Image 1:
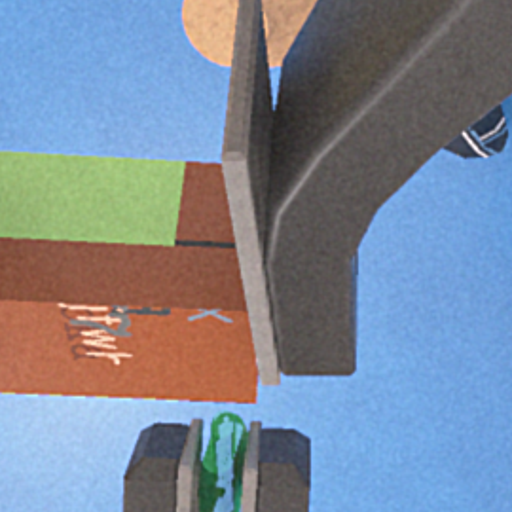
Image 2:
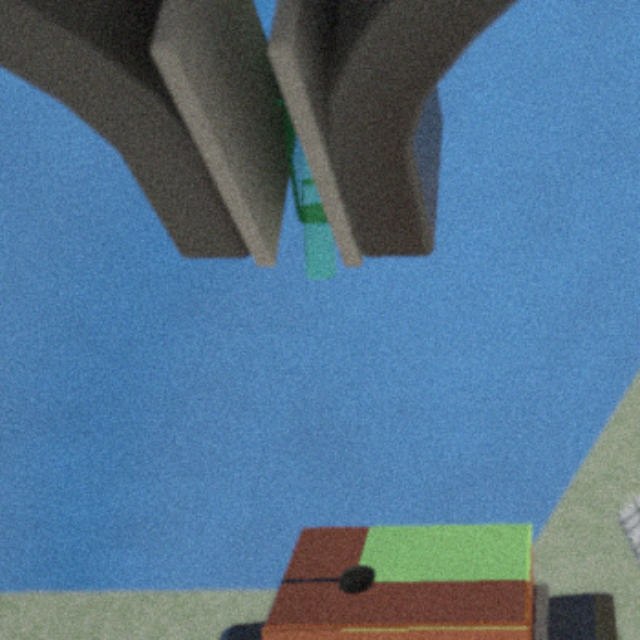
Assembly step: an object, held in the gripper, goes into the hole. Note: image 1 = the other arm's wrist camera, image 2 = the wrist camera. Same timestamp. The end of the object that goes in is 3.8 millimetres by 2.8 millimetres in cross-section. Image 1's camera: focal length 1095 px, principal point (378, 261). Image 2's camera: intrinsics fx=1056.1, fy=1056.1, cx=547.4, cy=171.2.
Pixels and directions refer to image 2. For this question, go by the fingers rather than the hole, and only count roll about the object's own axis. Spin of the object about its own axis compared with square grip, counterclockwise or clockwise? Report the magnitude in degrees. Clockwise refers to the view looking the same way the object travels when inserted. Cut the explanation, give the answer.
Counterclockwise, 12°
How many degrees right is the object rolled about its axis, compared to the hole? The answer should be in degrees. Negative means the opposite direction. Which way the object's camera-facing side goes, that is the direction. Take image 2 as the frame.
12
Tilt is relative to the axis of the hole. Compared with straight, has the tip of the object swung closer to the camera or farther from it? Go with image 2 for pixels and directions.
closer
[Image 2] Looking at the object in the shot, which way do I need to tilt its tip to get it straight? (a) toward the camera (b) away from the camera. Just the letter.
b
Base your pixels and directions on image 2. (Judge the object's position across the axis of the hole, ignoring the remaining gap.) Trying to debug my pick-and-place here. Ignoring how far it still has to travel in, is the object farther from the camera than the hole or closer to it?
Farther
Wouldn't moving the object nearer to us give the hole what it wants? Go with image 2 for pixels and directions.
Yes
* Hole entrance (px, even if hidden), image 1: (183, 341)
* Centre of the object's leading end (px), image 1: (222, 423)
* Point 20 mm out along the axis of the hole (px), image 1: (193, 435)
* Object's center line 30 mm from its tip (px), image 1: (225, 506)
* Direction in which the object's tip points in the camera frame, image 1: [0.11, -0.52, -0.85]
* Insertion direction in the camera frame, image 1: [0.09, -0.58, -0.81]
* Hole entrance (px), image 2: (357, 579)
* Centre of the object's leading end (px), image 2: (321, 274)
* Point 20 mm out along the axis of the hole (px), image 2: (340, 390)
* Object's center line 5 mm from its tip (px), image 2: (318, 222)
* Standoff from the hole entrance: 28.9 mm
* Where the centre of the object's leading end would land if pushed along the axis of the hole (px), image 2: (344, 540)
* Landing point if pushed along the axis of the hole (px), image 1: (214, 288)
